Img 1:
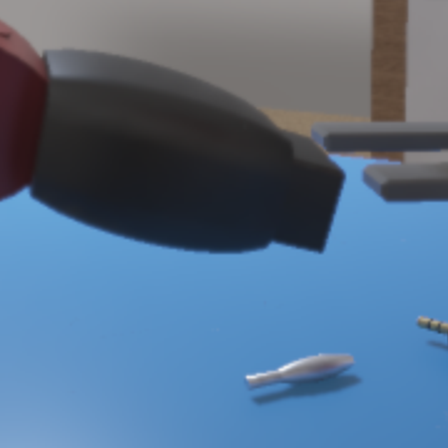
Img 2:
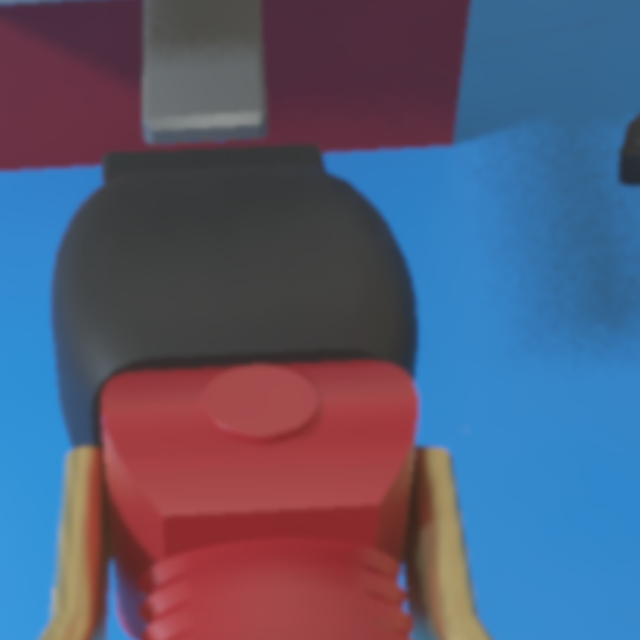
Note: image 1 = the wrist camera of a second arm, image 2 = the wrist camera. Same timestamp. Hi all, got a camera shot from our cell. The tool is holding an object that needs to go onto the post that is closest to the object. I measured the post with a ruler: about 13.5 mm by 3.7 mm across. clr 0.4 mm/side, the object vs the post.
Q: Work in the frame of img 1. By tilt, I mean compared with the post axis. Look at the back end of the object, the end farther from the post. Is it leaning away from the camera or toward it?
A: Toward it

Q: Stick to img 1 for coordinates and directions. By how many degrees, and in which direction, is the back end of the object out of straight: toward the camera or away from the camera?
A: 7.5°, toward the camera

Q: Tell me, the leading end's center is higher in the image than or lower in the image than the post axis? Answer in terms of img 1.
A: lower

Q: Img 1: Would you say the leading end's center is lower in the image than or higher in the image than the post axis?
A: lower

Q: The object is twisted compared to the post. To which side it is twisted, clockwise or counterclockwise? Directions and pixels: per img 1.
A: Clockwise

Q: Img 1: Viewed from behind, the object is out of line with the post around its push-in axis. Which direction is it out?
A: Clockwise

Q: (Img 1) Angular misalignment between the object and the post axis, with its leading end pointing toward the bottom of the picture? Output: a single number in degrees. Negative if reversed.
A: 15.1

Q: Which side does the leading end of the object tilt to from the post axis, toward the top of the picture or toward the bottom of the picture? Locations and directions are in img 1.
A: down

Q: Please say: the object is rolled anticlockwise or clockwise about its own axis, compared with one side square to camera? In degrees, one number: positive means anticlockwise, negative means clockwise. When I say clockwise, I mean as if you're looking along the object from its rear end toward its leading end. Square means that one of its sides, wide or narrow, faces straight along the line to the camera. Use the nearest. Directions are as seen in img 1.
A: -12.1

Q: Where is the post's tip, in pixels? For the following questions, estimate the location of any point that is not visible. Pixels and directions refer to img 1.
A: (371, 183)

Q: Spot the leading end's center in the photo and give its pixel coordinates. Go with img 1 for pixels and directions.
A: (315, 193)

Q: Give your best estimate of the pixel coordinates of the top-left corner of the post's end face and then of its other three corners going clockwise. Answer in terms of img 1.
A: (362, 169), (381, 184), (381, 197), (362, 181)

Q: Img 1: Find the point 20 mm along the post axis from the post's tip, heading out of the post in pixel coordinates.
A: (245, 186)

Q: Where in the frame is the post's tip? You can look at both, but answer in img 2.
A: (205, 134)

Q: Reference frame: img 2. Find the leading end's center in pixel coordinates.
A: (212, 203)

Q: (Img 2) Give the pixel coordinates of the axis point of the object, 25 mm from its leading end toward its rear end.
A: (231, 333)

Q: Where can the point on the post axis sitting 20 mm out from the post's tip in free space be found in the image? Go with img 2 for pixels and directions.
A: (209, 271)

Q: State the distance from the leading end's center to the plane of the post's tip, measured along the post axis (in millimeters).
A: 9.2 mm

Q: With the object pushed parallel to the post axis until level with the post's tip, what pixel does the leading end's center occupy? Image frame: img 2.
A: (210, 143)

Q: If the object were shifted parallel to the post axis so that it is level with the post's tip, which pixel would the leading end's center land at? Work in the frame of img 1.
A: (372, 191)
